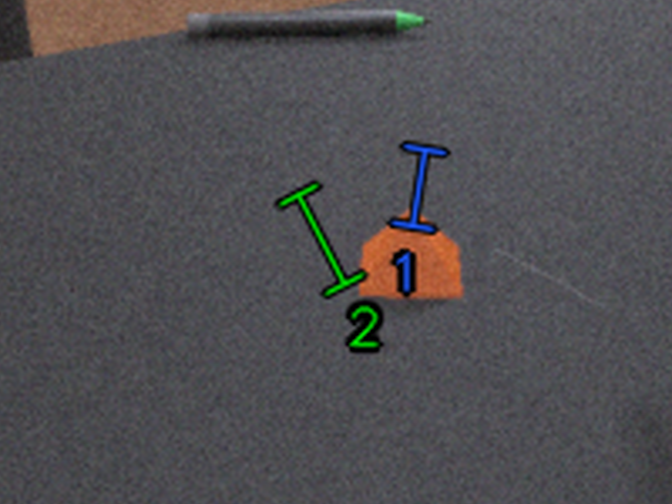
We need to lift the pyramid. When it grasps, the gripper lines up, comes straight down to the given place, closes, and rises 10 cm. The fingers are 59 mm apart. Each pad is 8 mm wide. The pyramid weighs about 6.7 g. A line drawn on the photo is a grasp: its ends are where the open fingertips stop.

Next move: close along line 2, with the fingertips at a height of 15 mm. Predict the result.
The fingers miss it, and close on air.
